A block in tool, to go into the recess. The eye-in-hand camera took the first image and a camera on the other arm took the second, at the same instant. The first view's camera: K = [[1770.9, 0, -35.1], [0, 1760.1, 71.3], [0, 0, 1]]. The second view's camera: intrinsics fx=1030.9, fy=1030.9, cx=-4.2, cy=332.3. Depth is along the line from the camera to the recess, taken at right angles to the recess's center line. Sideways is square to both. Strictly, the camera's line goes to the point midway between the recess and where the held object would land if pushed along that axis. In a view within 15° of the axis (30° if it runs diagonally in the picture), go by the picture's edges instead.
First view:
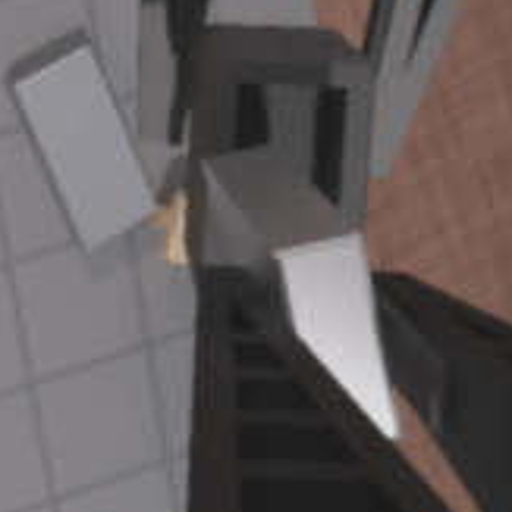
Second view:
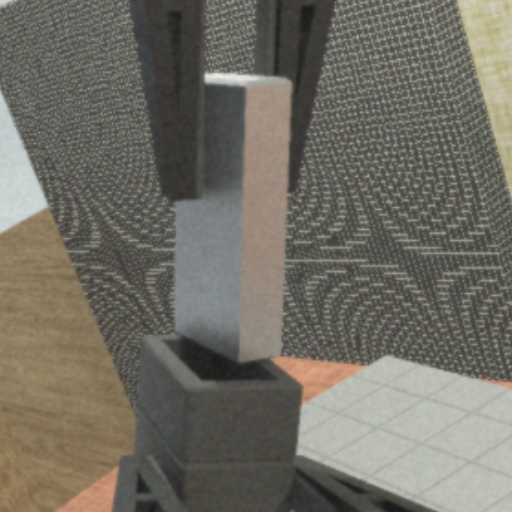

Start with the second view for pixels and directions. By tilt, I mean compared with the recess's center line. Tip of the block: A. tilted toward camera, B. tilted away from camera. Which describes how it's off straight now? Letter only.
B

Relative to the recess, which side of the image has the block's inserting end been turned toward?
Right

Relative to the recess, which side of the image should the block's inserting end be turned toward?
Left

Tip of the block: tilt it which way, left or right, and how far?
3° to the left

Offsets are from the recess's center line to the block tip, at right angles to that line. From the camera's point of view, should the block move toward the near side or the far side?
Toward the near side.

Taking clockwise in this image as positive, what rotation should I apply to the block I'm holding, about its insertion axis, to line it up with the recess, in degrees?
+15°

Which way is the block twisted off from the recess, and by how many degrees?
Counterclockwise, 15°

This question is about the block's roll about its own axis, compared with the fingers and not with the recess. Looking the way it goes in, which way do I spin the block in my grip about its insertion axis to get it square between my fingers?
Clockwise

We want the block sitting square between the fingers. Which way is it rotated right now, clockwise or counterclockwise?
Right now it's rotated counterclockwise, by 15°.

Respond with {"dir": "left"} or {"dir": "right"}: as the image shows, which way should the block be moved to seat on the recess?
{"dir": "left"}

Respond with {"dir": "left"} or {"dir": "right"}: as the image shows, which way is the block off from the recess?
{"dir": "right"}

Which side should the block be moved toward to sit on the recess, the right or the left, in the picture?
left
